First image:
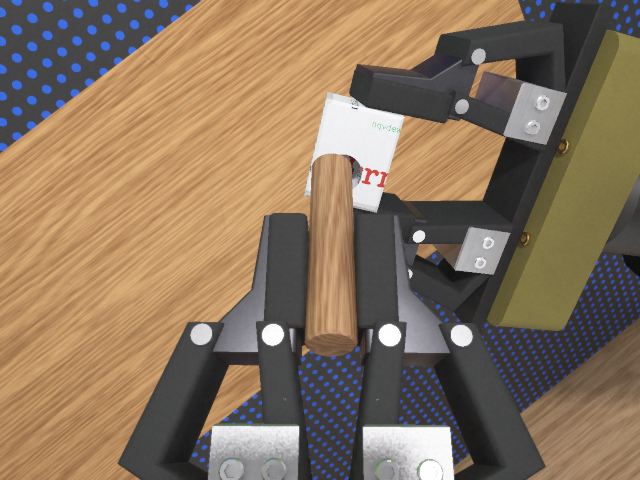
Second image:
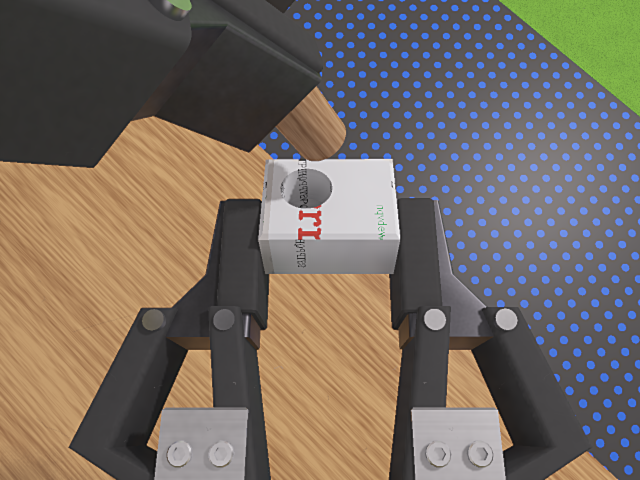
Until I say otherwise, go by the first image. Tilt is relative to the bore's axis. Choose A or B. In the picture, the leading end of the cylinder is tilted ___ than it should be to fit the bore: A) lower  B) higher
B
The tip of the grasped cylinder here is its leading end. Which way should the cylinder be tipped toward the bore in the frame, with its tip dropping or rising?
dropping
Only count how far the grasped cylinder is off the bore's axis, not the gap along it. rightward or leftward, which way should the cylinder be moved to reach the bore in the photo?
rightward
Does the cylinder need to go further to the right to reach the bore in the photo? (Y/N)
Y
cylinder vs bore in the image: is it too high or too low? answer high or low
high
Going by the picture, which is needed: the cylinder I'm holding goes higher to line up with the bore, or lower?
lower
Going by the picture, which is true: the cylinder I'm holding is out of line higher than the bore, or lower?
higher
